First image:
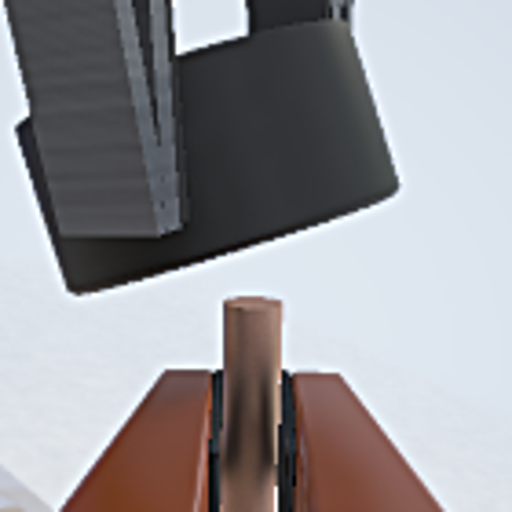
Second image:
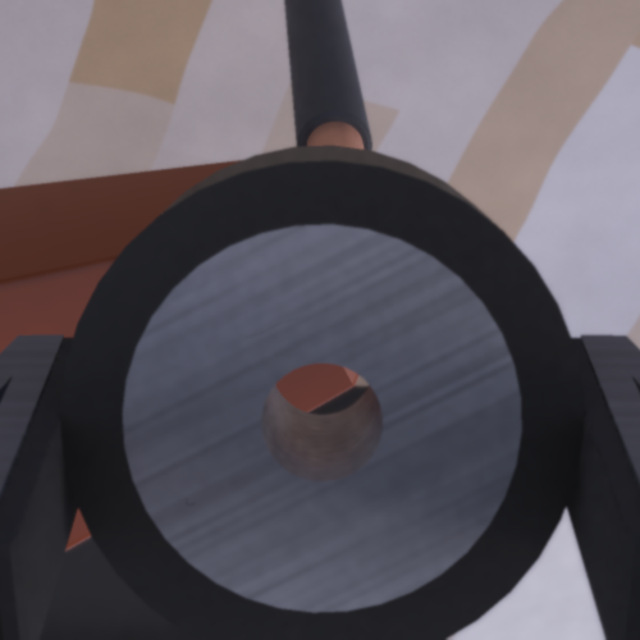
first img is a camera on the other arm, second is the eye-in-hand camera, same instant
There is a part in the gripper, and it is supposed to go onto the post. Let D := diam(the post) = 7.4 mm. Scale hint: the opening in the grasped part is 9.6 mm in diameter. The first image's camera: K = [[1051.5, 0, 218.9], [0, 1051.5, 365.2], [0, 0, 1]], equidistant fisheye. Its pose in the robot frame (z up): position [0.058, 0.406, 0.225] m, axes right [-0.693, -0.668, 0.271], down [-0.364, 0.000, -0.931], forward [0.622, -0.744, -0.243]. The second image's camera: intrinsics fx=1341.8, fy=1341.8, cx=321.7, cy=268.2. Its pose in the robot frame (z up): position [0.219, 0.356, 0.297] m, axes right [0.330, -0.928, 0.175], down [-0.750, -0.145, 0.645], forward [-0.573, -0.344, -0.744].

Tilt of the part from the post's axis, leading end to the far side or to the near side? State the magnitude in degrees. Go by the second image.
far side, 19°
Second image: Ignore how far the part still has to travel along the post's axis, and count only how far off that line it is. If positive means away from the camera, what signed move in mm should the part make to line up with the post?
+1 mm
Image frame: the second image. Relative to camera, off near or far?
Near
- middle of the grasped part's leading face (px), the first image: (234, 242)
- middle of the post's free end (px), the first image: (253, 302)
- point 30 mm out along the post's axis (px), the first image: (258, 58)
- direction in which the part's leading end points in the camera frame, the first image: [0.30, 0.94, 0.16]
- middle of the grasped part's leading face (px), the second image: (322, 365)
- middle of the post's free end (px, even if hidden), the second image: (361, 326)
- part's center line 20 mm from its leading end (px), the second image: (322, 420)
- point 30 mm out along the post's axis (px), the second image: (390, 515)
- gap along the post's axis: 8 mm
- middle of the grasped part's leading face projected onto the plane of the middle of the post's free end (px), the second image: (318, 322)
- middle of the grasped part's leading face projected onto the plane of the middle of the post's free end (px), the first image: (233, 308)
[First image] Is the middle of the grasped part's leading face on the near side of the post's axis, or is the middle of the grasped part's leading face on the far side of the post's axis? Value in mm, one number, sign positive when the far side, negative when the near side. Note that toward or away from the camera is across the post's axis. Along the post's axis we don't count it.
-4
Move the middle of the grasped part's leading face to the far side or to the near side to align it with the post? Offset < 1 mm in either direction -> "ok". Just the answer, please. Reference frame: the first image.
far side
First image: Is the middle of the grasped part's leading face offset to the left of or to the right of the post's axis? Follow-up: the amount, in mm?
left, 2 mm
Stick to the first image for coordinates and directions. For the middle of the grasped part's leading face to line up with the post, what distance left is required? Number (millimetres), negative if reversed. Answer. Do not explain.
-2
